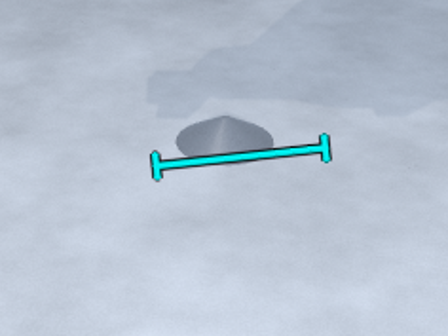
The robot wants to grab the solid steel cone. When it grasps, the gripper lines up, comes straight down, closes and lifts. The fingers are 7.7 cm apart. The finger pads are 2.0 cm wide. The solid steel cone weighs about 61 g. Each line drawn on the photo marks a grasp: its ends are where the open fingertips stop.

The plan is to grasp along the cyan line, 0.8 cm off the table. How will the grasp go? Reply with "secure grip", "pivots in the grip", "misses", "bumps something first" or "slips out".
misses
